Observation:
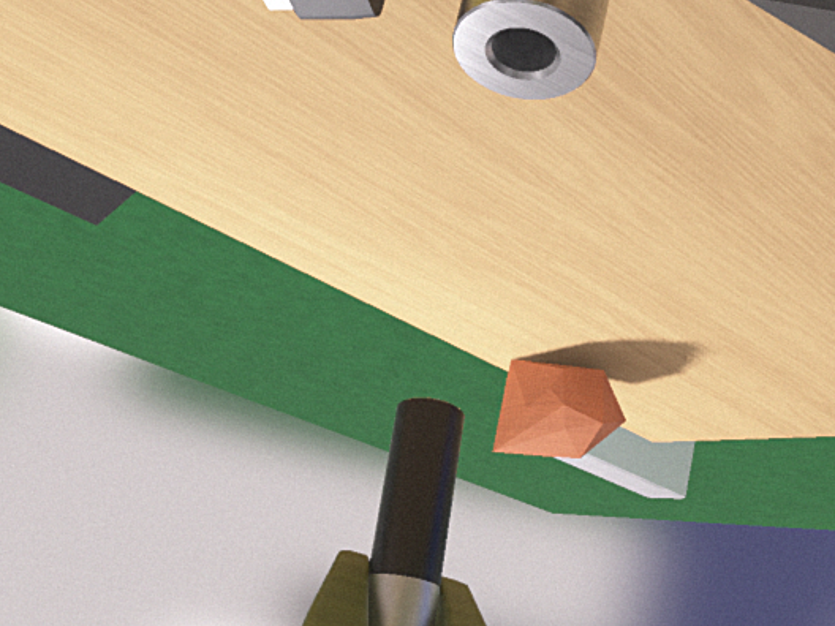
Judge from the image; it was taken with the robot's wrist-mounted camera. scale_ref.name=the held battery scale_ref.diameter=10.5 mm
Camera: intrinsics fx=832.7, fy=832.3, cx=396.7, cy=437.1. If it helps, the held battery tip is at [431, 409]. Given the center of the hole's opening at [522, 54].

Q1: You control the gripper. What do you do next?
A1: Swing the held battery's rear end 4° left and 8° away from the camera, pivoting on its tip. Shift the held battery 1.1 mm right. Then slide it straight in.
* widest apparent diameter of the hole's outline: 66 px
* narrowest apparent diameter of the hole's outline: 44 px
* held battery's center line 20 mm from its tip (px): [410, 536]
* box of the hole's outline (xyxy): [490, 31, 555, 76]
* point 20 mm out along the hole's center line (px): [497, 159]
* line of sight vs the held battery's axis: 68°
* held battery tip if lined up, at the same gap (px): [437, 412]
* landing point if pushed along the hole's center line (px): [516, 52]
